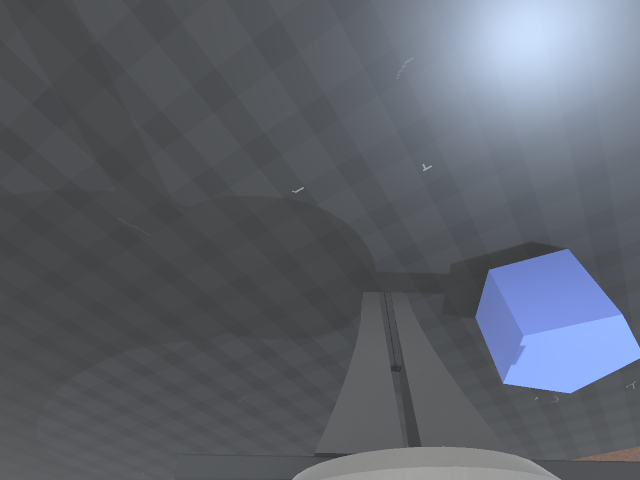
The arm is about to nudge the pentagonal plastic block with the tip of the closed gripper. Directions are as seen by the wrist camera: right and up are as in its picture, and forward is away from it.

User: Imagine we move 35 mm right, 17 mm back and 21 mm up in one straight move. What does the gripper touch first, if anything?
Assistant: Nothing
